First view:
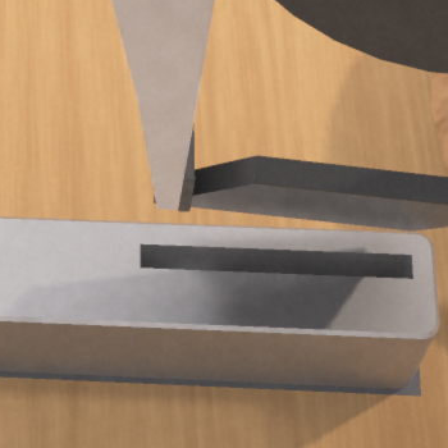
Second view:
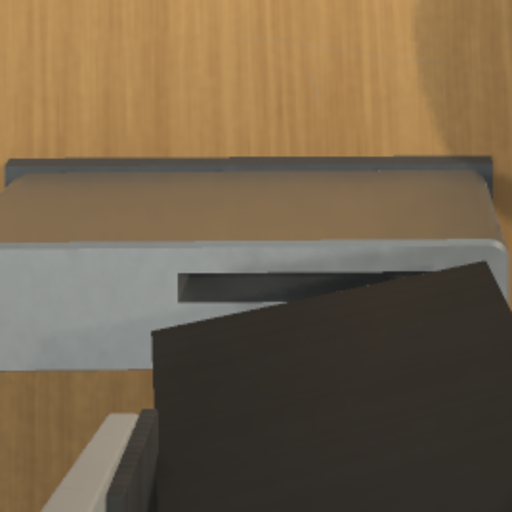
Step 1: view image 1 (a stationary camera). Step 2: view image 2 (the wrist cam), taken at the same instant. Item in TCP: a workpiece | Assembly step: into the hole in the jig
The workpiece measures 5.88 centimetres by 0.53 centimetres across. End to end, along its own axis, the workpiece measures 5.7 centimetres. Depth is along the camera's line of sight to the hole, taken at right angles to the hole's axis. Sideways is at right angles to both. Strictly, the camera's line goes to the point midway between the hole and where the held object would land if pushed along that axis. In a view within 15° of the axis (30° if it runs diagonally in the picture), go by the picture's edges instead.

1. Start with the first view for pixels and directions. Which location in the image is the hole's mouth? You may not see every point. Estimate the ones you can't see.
(275, 261)
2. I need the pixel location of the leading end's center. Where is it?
(284, 205)
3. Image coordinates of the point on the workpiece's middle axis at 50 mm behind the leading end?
(387, 188)
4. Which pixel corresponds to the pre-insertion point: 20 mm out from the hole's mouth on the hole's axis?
(286, 225)
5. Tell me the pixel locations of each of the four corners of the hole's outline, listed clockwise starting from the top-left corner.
(139, 244), (411, 254), (413, 278), (139, 267)
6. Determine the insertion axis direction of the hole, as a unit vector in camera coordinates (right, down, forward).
[0.07, 0.48, 0.87]
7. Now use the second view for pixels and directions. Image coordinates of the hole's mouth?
(331, 286)
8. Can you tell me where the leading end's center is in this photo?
(327, 304)
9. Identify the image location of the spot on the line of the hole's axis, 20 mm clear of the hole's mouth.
(325, 352)
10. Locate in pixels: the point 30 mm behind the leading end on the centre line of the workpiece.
(374, 482)
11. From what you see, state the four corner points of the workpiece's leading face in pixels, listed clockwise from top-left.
(151, 330), (485, 259), (483, 282), (152, 354)
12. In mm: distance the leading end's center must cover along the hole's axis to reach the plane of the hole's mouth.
17 mm
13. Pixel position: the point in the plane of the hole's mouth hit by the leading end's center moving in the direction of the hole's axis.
(332, 255)
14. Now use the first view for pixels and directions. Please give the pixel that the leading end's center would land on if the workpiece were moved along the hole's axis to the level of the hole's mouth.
(275, 235)
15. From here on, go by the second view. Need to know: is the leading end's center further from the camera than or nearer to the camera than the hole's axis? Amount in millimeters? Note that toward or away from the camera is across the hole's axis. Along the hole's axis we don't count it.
Nearer, 6 mm
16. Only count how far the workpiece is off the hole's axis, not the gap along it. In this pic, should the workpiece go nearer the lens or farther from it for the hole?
Farther
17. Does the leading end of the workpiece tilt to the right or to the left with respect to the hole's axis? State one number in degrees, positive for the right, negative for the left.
-17
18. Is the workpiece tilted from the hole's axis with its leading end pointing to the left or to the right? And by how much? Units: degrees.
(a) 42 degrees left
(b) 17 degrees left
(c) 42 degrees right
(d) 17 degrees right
b
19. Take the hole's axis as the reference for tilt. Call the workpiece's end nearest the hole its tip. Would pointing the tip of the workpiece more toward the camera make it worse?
Yes
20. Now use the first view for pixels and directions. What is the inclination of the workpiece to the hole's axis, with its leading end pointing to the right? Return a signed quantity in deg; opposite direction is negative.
-21
